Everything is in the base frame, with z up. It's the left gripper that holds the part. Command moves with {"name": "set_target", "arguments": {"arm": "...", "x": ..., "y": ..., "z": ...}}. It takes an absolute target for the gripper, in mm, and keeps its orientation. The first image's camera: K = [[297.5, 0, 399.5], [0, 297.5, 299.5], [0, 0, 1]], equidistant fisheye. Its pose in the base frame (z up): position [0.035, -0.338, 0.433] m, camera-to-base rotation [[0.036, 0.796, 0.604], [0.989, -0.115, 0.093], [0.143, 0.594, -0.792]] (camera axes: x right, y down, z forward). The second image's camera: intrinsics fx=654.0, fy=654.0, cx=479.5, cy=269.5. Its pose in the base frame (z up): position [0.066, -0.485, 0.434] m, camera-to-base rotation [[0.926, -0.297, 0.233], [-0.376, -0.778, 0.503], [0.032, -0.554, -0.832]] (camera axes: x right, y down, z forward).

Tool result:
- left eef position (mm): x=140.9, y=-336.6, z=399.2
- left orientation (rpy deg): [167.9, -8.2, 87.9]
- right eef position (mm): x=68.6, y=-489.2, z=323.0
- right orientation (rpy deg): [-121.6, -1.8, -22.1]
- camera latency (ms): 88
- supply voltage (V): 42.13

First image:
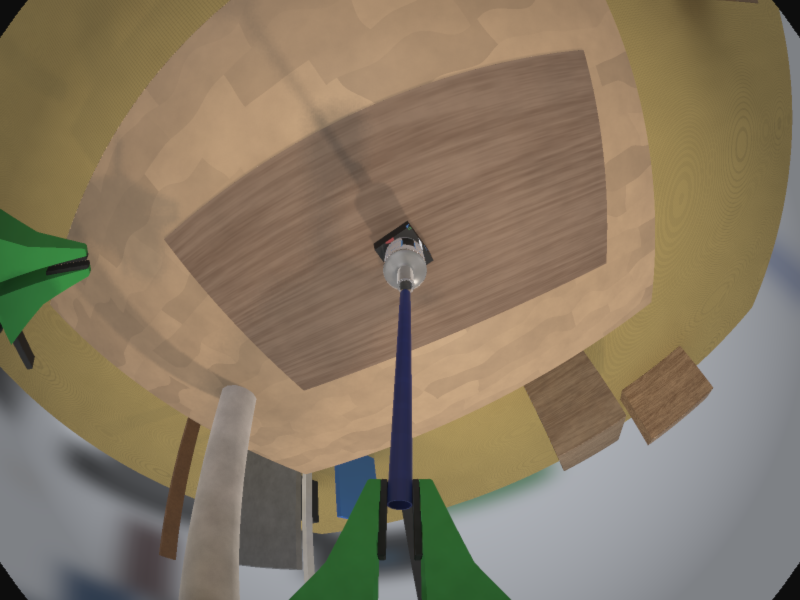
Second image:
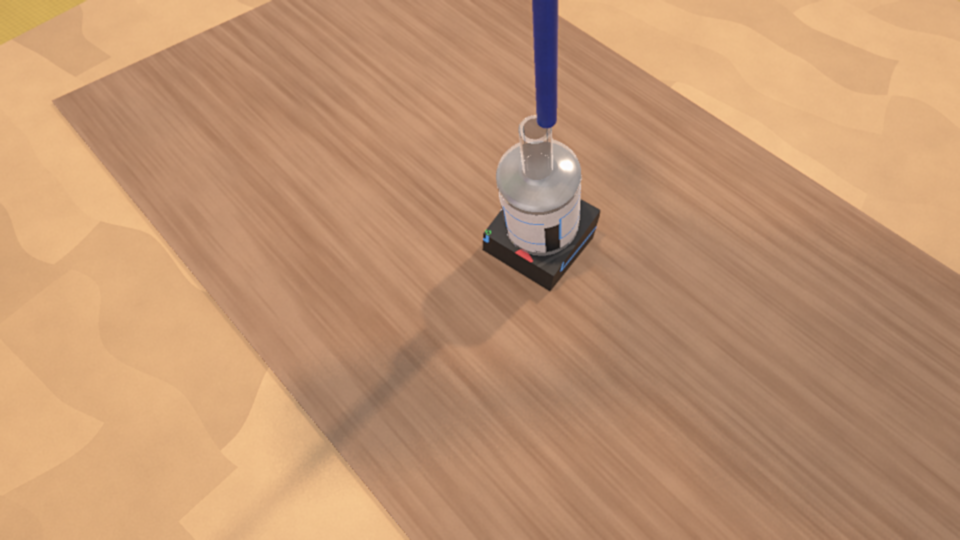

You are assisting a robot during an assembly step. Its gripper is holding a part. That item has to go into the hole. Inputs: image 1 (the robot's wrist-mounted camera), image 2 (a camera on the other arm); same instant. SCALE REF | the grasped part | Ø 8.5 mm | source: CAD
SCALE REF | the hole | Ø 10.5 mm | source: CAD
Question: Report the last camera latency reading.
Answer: 88 ms
